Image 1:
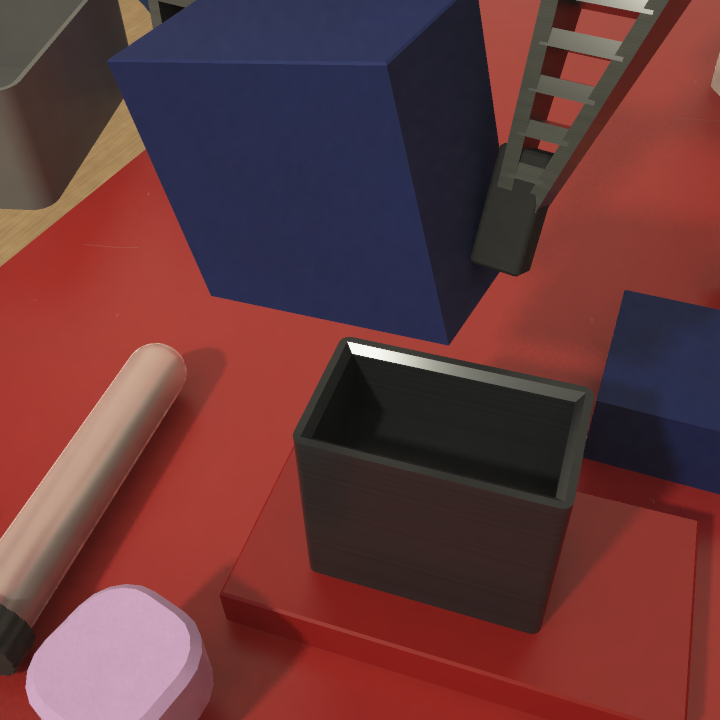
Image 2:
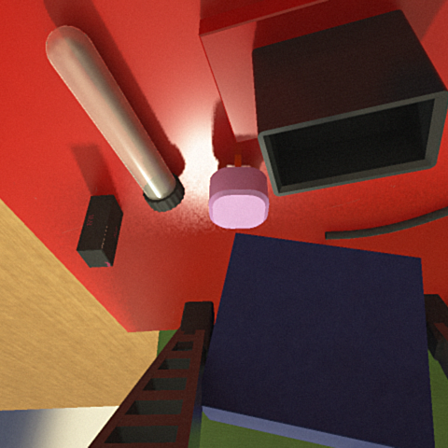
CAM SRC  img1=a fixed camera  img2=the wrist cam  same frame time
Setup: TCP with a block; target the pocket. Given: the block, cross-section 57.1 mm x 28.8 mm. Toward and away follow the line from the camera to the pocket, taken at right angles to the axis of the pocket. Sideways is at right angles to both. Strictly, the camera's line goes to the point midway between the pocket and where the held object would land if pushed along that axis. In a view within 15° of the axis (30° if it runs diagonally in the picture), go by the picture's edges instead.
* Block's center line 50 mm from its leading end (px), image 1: (286, 37)
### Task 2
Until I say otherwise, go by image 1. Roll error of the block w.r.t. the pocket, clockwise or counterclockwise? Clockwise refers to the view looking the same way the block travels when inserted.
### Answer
Clockwise
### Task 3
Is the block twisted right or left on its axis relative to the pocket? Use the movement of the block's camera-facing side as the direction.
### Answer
Left
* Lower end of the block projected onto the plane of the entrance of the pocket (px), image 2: (303, 172)
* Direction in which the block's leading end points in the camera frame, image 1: [0.23, 0.73, 0.64]
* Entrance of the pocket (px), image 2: (350, 151)
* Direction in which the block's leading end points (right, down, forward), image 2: [0.20, -0.82, 0.53]
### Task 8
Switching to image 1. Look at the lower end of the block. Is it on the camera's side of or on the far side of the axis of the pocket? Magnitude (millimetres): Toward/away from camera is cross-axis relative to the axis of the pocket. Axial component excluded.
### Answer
Camera's side, 1.5 mm
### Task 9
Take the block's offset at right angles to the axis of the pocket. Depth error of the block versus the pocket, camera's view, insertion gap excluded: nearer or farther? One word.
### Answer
nearer
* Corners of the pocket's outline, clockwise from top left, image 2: (269, 138), (436, 102), (426, 162), (282, 189)
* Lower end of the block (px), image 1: (356, 275)
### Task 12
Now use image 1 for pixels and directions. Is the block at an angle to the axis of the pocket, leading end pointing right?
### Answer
Yes
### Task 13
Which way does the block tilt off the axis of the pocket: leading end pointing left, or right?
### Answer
Right
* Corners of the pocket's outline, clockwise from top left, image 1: (351, 348), (576, 396), (556, 492), (311, 432)
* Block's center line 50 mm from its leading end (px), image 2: (305, 424)
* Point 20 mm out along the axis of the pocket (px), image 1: (449, 355)
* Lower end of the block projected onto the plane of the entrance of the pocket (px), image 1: (362, 417)
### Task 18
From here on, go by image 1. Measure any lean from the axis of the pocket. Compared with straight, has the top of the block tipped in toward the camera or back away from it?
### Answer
It has tipped 3 degrees back away from the camera.
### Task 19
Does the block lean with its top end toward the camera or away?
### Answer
away
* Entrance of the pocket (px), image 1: (445, 414)
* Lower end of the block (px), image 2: (318, 265)
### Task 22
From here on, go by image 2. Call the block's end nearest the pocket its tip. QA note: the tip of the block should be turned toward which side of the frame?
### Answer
Left
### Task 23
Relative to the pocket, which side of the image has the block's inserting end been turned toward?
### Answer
Right
